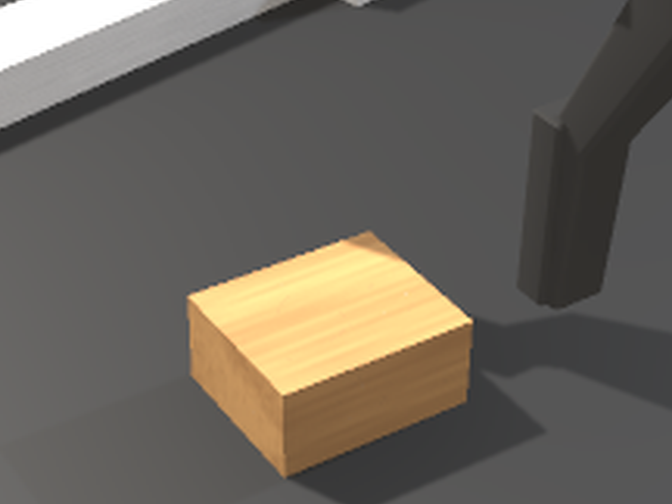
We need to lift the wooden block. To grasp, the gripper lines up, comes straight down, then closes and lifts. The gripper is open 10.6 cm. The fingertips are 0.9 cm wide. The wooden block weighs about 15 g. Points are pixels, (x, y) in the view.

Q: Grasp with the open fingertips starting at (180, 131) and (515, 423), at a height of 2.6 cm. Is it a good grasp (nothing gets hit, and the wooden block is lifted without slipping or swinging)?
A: No.
